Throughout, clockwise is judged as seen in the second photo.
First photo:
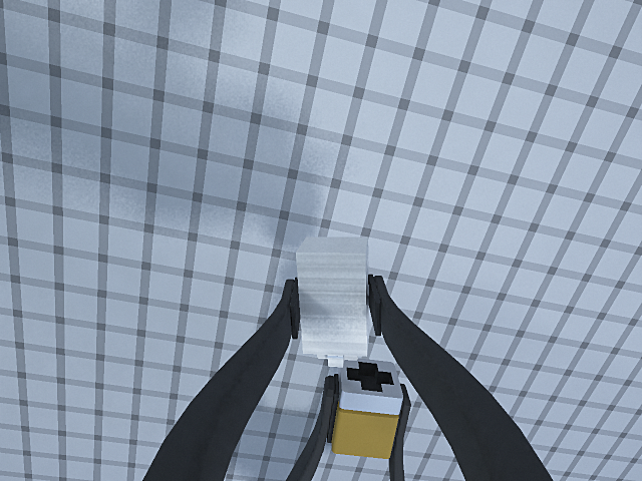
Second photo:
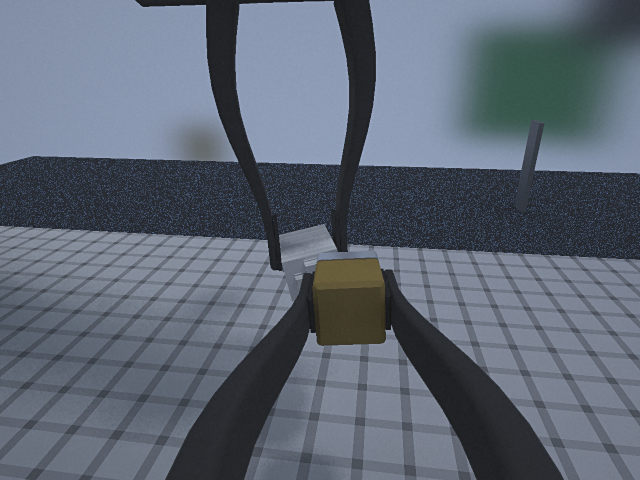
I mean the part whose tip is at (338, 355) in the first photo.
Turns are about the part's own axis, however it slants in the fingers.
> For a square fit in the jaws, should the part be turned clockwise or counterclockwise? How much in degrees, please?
Clockwise, 8 degrees
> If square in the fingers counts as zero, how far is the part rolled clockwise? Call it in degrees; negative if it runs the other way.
-8
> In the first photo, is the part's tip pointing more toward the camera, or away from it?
Away
